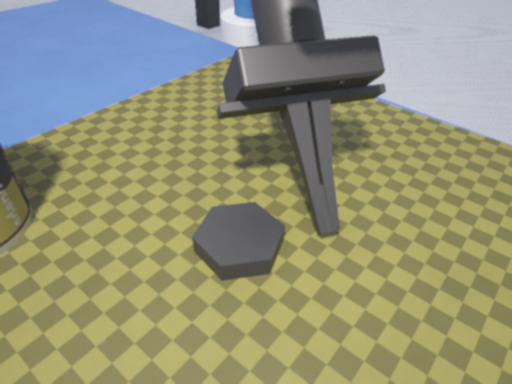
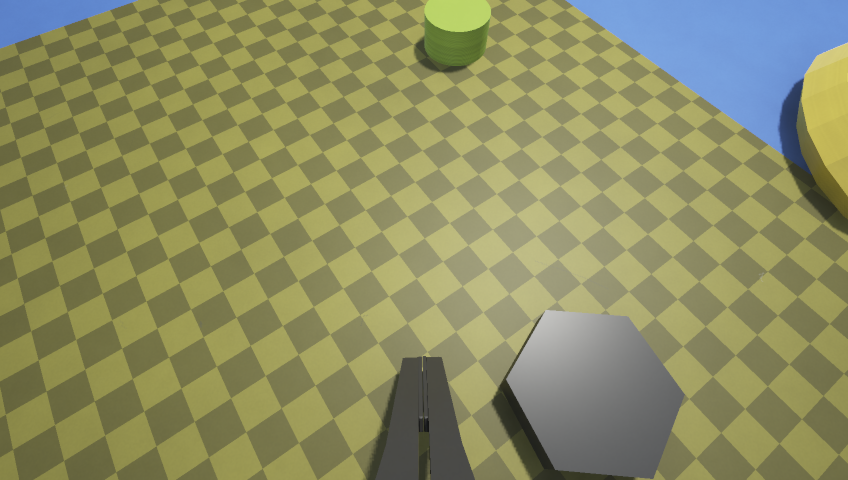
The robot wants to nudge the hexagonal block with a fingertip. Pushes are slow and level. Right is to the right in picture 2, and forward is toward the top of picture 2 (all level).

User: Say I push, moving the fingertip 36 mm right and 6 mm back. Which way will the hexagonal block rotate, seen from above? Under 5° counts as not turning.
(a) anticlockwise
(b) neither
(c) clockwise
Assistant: b

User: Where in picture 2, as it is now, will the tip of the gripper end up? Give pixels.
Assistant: [527, 381]

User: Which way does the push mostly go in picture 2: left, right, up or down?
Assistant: right

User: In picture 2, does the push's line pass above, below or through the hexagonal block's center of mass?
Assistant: Through it
